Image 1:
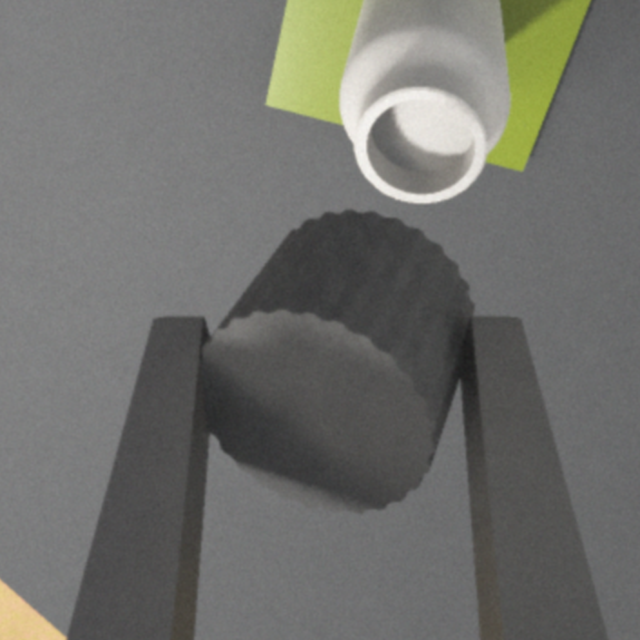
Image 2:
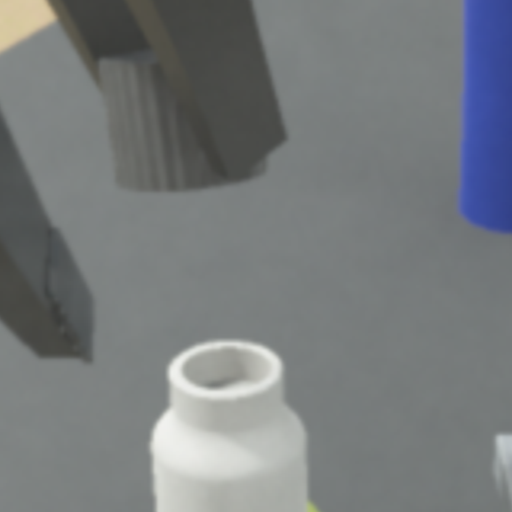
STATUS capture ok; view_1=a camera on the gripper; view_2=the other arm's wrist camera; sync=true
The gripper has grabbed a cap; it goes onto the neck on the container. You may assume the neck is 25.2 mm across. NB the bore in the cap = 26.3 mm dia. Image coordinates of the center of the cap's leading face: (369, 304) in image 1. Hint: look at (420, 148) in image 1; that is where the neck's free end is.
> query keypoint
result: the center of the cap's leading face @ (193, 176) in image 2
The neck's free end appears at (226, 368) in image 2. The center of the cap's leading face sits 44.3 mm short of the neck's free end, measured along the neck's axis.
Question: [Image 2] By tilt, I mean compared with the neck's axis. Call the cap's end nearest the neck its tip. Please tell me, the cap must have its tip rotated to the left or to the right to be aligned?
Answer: To the left.

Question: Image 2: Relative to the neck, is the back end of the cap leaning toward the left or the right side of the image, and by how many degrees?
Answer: Toward the left side, 4 degrees

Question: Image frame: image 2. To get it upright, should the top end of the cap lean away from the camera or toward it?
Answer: toward

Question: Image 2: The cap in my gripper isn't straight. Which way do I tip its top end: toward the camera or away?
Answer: Toward the camera.

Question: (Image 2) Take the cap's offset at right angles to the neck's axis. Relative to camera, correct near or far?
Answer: Near
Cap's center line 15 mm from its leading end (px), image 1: (336, 366)
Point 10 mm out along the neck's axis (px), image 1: (418, 175)
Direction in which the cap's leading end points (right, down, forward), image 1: [0.33, -0.43, 0.84]
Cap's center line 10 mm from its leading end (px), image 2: (186, 128)
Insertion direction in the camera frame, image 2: [-0.02, 0.84, 0.54]
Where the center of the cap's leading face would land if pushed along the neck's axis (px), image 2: (203, 361)
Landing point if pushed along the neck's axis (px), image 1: (389, 157)

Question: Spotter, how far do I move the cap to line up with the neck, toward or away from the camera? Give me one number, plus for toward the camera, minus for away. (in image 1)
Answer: +2.6 mm
